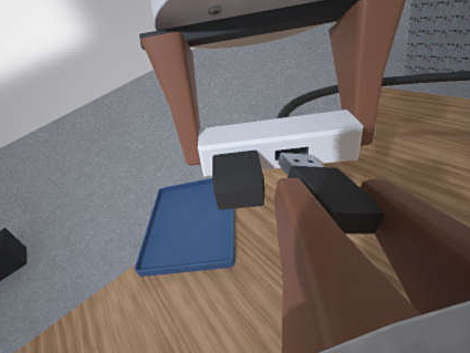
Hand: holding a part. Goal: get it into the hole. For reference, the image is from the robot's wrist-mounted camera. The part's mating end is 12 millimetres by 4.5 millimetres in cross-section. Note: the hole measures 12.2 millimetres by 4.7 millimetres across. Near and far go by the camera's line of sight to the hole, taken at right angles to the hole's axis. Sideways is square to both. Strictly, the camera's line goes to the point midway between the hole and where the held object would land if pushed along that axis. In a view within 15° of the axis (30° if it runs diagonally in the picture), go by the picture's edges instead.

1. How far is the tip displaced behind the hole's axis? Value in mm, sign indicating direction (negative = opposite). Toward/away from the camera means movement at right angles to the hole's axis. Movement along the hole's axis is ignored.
0.0
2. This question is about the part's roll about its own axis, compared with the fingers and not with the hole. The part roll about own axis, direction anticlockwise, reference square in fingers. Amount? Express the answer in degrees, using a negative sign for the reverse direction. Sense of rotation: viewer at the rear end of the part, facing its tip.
-7
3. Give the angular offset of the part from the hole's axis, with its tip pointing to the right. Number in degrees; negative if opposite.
-12
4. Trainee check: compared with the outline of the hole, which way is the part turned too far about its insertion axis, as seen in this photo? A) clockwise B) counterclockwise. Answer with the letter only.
A
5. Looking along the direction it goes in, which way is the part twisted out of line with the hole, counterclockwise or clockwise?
It's twisted 18° clockwise out of line.
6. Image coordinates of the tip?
(294, 158)
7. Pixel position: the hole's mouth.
(291, 153)
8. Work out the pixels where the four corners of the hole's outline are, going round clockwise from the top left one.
(274, 150), (308, 146), (308, 157), (275, 160)
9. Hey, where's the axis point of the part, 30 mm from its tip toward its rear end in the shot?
(344, 211)
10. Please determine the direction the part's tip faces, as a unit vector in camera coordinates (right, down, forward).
[-0.15, -0.47, 0.87]
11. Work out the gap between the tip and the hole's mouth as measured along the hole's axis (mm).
3.6 mm
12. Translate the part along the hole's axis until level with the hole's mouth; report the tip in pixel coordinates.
(291, 153)
